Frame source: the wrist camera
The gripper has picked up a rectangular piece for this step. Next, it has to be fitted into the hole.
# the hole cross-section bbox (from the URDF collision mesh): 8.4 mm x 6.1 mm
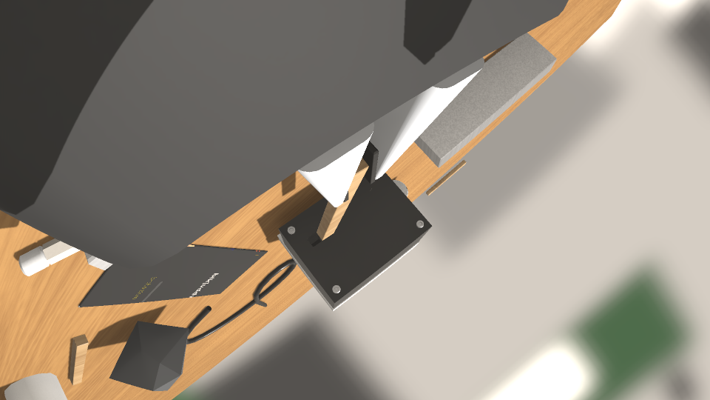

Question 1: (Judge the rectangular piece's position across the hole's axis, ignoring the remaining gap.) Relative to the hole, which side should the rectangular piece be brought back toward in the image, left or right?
Left

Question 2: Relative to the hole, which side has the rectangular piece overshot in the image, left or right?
Right

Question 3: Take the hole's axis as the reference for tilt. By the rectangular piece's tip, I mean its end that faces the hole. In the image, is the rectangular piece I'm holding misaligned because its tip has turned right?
No

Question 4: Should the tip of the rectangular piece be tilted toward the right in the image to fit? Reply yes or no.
yes
